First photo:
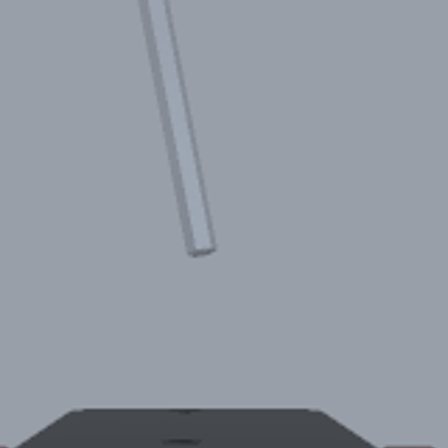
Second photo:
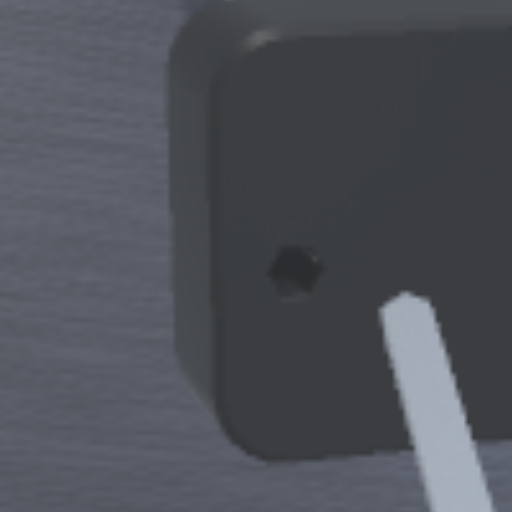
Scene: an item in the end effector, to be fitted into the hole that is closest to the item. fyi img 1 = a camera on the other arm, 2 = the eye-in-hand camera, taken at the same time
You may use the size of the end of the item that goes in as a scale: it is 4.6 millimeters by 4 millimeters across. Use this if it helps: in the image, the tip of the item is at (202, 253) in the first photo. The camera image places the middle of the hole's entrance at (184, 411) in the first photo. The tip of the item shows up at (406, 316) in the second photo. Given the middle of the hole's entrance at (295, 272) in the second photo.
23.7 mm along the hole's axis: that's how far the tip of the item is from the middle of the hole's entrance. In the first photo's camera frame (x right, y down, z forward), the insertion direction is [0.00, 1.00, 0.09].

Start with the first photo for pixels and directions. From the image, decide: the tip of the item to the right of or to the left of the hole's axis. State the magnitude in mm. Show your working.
Tip at (202, 253), hole at (184, 411)
Gap along the axis ≈ 23.7 mm
Pushed straight in, it lands at (202, 412)
Its miss has a component of 17.4 px to the right
Scale that way ≈ 6.61 px/mm
Offset = 17.4 / 6.61 = 2.6 mm
Final answer: 2.6 mm right
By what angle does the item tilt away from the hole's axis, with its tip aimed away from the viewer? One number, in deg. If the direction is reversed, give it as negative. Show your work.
If it were straight, the item would be seen about 93° from end-on
It's seen about 103° from end-on
Its rear end leans 103 - 93 = 10° away from the viewer, so its tip points toward the viewer
Final answer: -10
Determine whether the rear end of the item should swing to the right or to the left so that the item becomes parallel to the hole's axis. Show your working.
Tip at (202, 253)
30 mm back along its center line: (165, 61)
If it were straight, that would be at (202, 47)
The difference has a component of 37.6 px to the left
At about 6.72 px/mm, that's 37.6 / 6.72 = 5.6 mm
Its rear end leans asin(5.6 / 30) = 11° that way, so its tip points to the right
Final answer: Right
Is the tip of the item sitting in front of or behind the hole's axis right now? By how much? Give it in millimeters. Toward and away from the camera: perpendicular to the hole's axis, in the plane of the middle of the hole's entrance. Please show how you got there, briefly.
The first photo: tip at (202, 253), hole at (184, 411)
The second photo: tip at (406, 316), hole at (295, 272)
Let g be the gap along the axis, d the offset away from the first photo's camera, and s the offset to the right in the first photo
s ≈ 2.6 mm
In the first photo it looks 23.5 mm out along the axis: 1.0 g + 0.06 d = 23.5
In the second photo it looks -3.7 mm across the axis (down is positive): 0.72 d - 0.69 s = -3.7
Solving: g = 23.7 mm, d = -2.6 mm
Final answer: 2.6 mm in front
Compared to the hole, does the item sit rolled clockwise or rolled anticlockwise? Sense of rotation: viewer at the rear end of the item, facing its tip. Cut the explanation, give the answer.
Clockwise
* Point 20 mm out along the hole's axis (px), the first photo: (184, 278)
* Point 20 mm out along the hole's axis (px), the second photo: (362, 336)
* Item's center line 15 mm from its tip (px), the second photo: (432, 407)
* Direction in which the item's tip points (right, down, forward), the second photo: [-0.15, -0.58, 0.80]
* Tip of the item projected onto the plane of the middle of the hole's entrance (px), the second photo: (323, 241)
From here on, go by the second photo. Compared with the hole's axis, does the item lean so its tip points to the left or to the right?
Right
